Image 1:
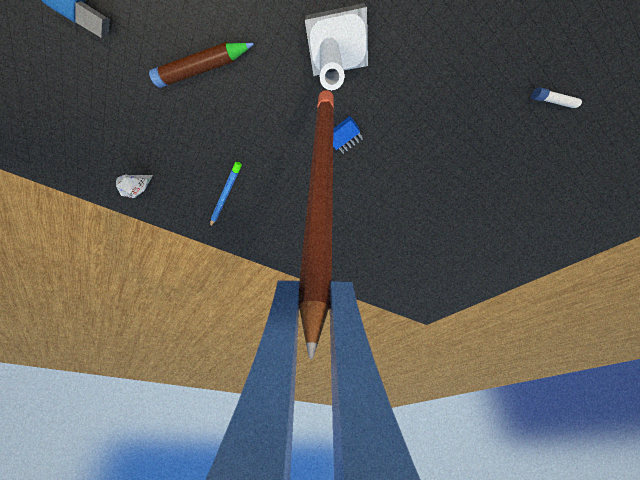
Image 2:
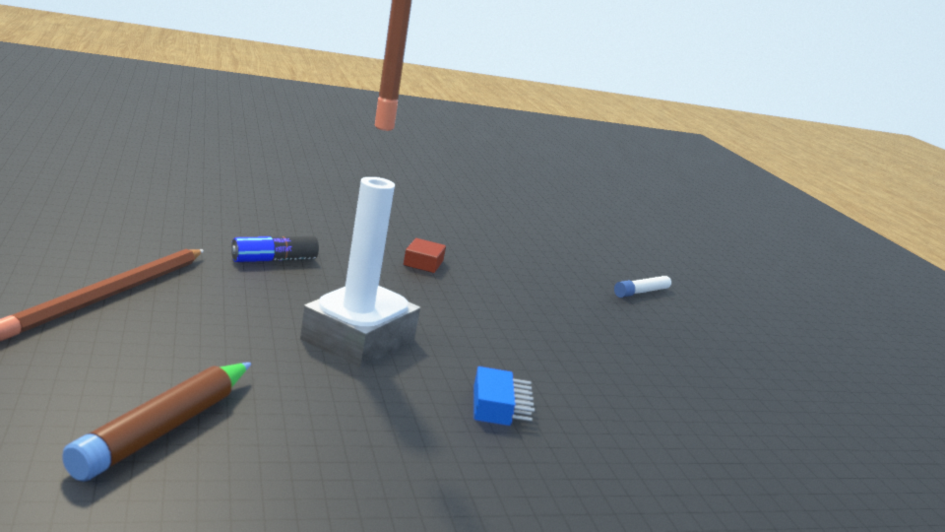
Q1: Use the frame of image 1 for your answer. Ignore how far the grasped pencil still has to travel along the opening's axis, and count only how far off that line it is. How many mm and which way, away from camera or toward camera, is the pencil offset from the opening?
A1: 2 mm away from the camera.

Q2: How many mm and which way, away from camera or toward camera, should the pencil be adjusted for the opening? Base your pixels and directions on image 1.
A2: 2 mm toward the camera.

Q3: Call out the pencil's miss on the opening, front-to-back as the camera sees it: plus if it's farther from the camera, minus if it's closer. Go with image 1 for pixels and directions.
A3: +2 mm

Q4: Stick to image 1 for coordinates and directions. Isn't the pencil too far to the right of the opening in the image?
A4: No

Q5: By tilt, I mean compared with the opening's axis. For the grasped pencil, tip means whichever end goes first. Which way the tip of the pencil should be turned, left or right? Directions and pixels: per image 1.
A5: It should be turned to the left.

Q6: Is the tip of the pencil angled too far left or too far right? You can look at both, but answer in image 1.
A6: Too far right

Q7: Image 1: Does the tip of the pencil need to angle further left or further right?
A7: Further left
